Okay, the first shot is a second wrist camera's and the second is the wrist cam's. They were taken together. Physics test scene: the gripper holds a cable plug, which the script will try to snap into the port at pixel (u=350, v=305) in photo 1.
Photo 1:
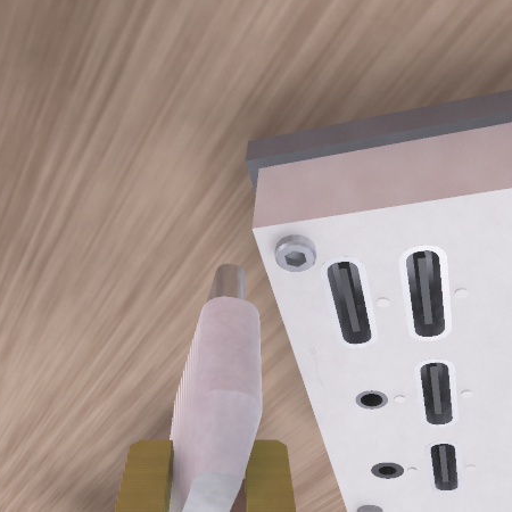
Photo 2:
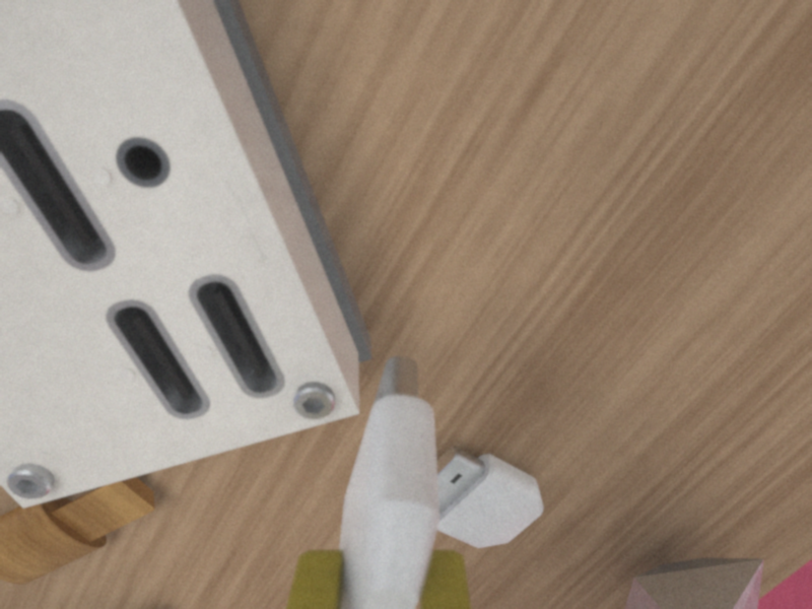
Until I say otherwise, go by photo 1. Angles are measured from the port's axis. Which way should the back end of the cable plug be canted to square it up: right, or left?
It should be canted left.
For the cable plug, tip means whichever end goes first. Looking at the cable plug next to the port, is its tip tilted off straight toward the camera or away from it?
Its tip is tilted off away from the camera.
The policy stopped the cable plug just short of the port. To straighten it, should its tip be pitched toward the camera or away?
Its tip should be pitched toward the camera.
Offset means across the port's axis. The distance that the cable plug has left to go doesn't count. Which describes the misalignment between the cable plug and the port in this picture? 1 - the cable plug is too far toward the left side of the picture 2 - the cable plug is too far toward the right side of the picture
1
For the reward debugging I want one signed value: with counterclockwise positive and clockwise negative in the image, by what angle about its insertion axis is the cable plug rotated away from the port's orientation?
-29.9°
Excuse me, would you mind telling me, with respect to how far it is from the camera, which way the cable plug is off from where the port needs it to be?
Too near the camera
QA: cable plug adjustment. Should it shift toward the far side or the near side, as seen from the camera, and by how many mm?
Far side, 6.9 mm
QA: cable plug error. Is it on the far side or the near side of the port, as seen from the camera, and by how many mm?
Near side, 6.9 mm
